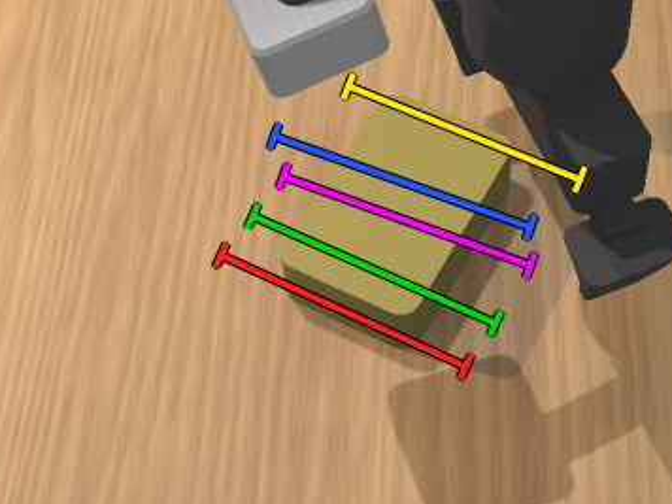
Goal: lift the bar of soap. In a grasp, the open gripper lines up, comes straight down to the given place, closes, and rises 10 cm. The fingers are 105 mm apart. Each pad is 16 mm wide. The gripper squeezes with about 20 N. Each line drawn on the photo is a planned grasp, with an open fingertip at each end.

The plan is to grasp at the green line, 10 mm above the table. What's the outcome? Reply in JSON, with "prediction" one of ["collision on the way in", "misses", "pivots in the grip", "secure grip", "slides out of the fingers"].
{"prediction": "secure grip"}
